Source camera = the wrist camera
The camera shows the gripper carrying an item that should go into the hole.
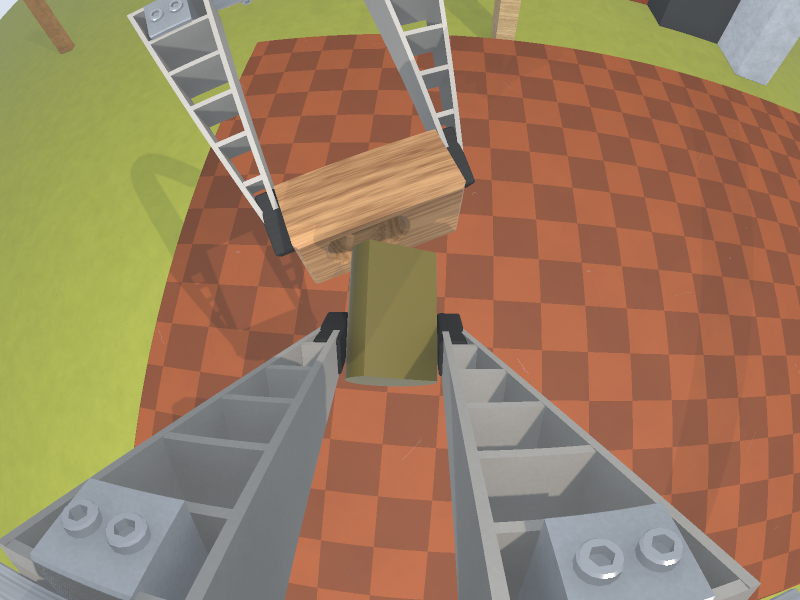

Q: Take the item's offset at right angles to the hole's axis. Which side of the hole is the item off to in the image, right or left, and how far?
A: Right, 6 mm
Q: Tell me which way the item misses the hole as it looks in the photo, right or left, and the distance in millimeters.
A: Right, 6 millimeters
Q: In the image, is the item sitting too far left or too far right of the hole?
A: Right
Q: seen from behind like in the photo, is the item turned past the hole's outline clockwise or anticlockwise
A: clockwise
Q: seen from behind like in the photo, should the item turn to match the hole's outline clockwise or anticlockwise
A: anticlockwise
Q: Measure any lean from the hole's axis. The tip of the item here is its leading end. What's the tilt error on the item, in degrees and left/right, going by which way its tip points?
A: 23° right
